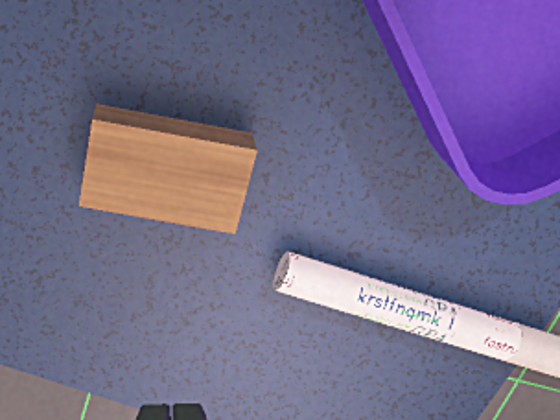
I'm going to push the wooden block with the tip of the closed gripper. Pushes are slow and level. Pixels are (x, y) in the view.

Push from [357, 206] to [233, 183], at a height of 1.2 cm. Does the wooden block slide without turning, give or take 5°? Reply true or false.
true
